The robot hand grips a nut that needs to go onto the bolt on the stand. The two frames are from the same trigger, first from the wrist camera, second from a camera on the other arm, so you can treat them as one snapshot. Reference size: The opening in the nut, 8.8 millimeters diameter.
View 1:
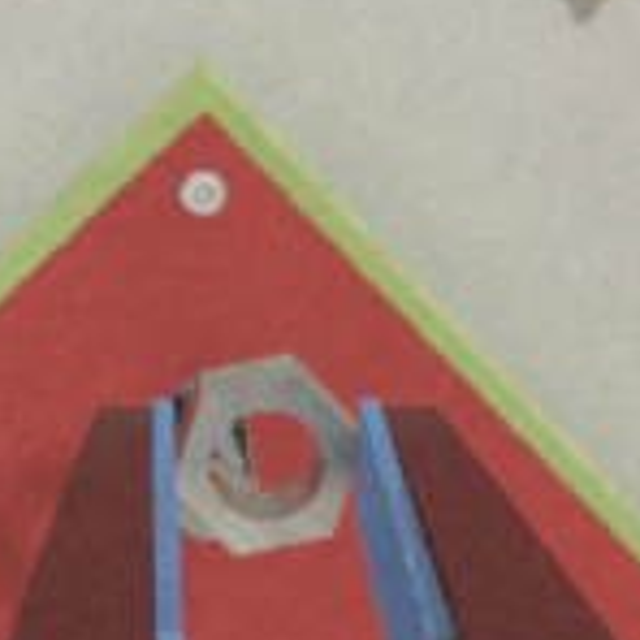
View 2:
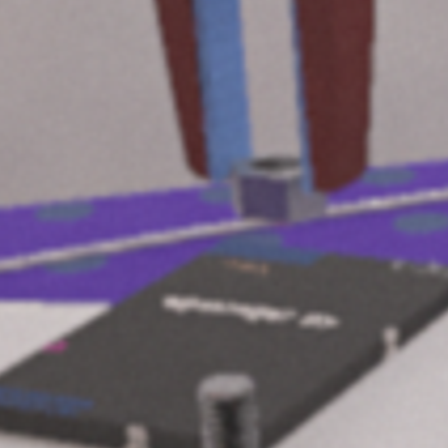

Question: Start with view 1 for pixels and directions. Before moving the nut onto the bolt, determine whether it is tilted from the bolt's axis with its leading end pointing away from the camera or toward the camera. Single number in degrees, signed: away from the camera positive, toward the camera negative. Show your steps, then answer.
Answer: Leading end at (261, 438)
10 mm back along its center line: (270, 479)
If it were straight, that would be at (268, 482)
The difference has a component of 2.7 px toward the camera
At about 12.85 px/mm, that's 2.7 / 12.85 = 0.2 mm
Its rear end leans asin(0.2 / 10) = 1° that way, so its leading end points away from the camera
Answer: 1
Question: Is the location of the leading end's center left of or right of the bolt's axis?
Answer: right
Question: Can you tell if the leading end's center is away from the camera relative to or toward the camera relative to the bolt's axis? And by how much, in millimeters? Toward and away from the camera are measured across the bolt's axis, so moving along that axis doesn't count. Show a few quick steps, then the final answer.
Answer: View 1: leading end at (261, 438), bolt at (214, 502)
View 2: leading end at (280, 210), bolt at (225, 384)
Let g be the gap along the axis, d the offset away from view 1's camera, and s the offset to the right in view 1
s ≈ 4.5 mm
In view 1 it looks -4.6 mm out along the axis: 0.35 g + 0.94 d - 0.03 s = -4.6
In view 2 it looks 24.2 mm out along the axis: 0.93 g - 0.32 d - 0.17 s = 24.2
Solving: g = 22.3 mm, d = -13.1 mm
Answer: 13.1 mm toward
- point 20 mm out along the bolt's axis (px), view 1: (221, 590)
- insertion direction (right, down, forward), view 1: [0.00, -0.23, 0.97]
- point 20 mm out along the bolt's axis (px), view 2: (213, 251)
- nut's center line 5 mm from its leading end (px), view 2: (278, 176)
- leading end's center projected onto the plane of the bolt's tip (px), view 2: (291, 354)
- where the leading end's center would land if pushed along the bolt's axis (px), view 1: (248, 356)
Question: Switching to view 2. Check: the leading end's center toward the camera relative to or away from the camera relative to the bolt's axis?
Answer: away
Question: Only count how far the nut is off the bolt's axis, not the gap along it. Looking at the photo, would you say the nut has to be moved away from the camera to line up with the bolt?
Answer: No
